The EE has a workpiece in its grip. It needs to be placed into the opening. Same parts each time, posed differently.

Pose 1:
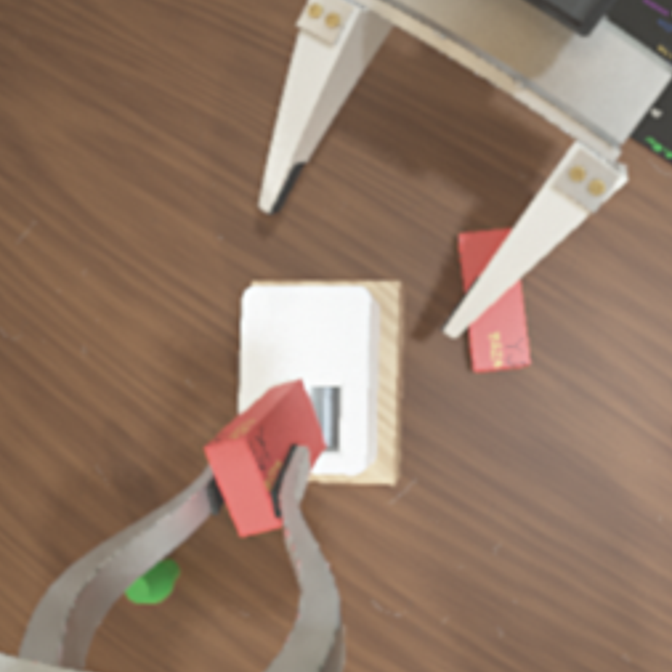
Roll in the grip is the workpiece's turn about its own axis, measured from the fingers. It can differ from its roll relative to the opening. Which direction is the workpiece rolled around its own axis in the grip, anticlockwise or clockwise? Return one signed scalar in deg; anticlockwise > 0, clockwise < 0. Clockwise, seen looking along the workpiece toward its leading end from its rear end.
17
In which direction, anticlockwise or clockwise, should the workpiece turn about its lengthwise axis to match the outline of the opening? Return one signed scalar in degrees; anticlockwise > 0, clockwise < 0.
-17
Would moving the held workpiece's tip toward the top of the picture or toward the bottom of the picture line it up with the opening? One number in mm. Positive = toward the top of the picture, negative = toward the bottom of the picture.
-1.9

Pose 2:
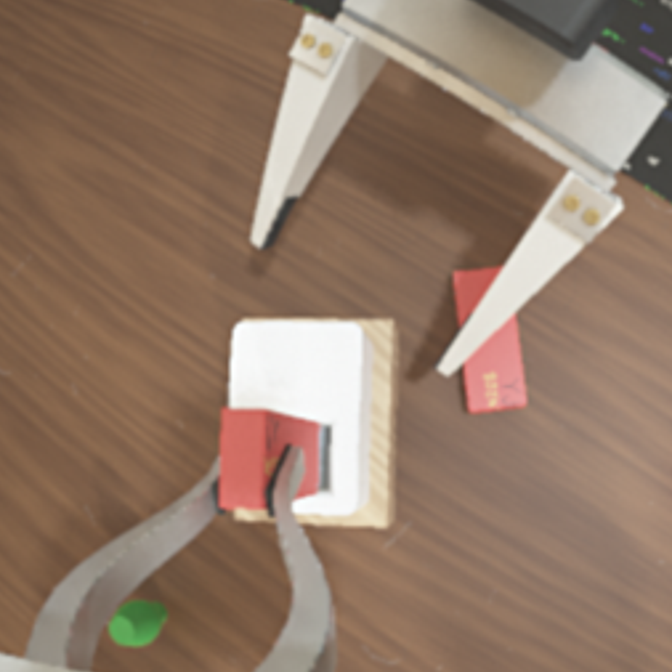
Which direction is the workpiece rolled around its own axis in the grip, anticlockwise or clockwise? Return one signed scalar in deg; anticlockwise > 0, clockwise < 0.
0
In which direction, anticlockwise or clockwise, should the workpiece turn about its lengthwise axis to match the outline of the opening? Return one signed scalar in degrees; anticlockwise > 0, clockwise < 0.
0
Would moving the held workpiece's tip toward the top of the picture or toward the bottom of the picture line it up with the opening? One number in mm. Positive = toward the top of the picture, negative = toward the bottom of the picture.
0.0

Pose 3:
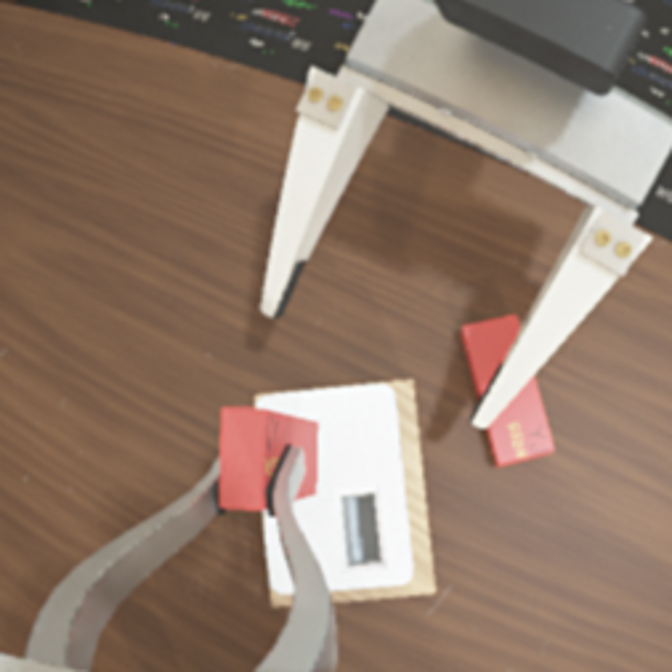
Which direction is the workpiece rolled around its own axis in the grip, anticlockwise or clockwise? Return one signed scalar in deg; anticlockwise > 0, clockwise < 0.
0
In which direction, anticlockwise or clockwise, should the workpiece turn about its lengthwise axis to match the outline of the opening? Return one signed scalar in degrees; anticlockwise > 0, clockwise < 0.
7
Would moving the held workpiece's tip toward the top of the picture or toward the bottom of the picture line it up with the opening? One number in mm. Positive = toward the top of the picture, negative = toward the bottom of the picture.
-25.1

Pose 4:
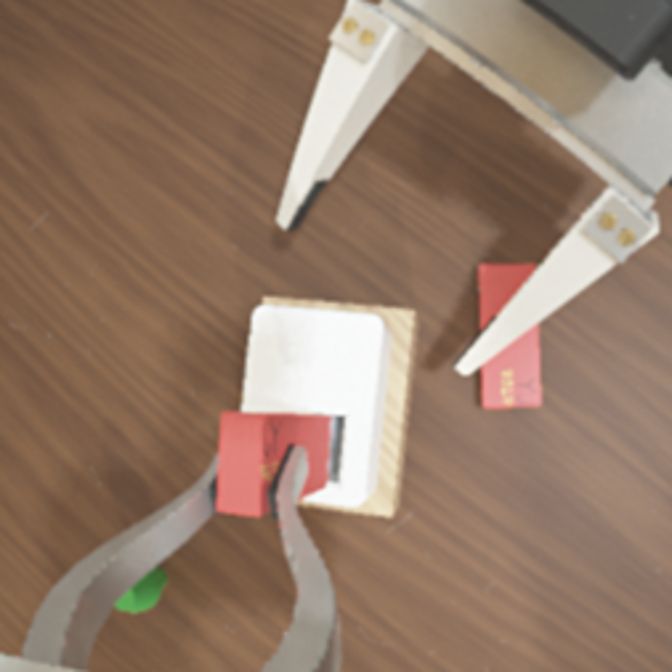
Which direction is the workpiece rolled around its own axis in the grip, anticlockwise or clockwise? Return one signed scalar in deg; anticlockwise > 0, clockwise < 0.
-3
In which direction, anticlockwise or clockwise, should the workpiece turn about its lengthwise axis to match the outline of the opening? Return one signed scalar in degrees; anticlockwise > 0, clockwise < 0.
-2
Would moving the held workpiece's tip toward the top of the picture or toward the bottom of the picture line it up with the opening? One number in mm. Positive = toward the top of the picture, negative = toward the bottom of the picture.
-0.2

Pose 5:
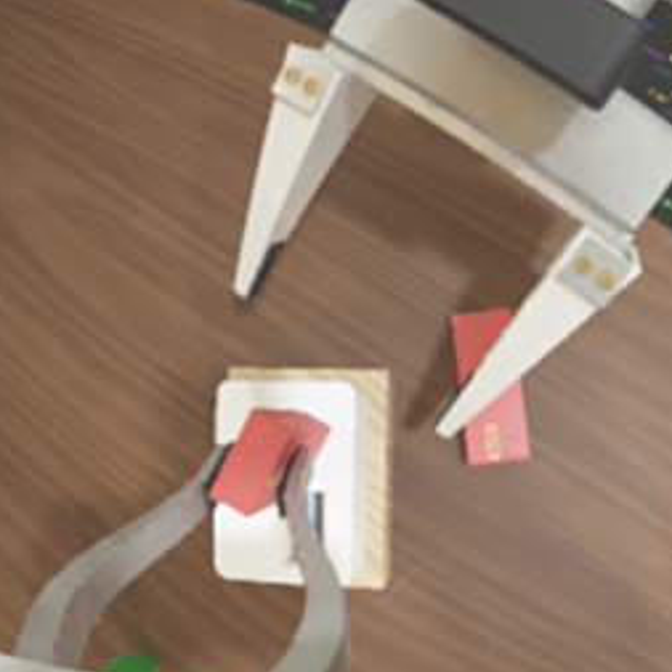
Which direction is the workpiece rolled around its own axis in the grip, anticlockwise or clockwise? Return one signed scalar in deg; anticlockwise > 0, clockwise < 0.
-27
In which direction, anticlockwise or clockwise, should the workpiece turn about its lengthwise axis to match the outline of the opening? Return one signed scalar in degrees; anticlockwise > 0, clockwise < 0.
27
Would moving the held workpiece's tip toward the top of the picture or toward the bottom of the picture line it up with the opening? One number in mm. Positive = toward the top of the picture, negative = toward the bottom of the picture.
-27.7

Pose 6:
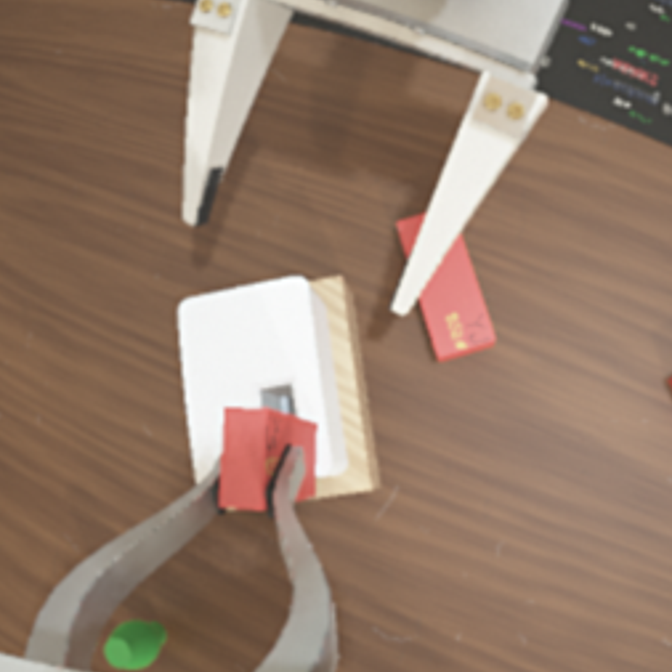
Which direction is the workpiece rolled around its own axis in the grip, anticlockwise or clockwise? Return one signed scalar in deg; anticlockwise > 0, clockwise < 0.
-1
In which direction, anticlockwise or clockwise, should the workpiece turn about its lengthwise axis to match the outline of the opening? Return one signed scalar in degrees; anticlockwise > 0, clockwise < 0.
11
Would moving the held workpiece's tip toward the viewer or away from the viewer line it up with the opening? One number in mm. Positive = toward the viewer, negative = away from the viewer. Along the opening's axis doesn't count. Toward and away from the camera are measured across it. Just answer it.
-10.6
